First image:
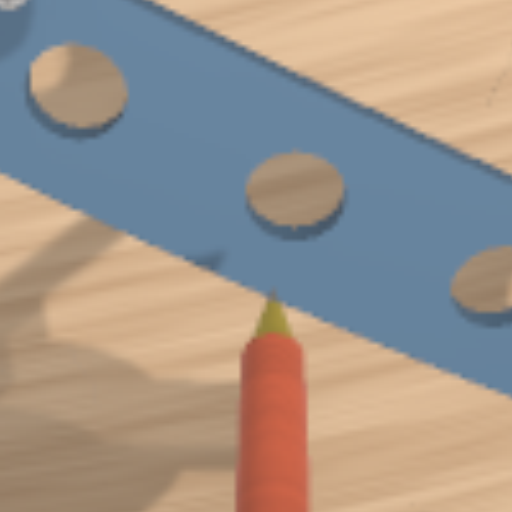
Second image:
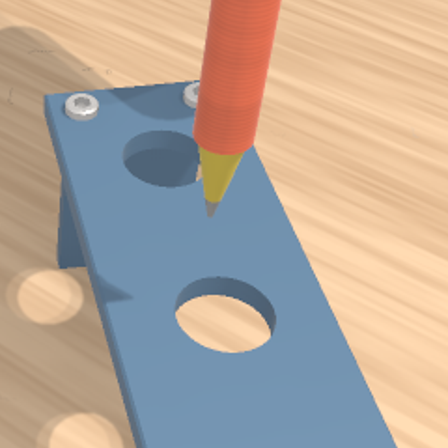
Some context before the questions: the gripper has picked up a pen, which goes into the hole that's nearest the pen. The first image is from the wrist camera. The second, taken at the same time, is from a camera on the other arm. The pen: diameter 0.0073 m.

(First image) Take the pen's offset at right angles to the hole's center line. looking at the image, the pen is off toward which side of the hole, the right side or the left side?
the left side

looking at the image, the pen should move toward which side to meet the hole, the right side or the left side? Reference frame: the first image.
the right side

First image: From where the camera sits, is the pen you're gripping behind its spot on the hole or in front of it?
Behind

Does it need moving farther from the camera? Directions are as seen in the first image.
No.
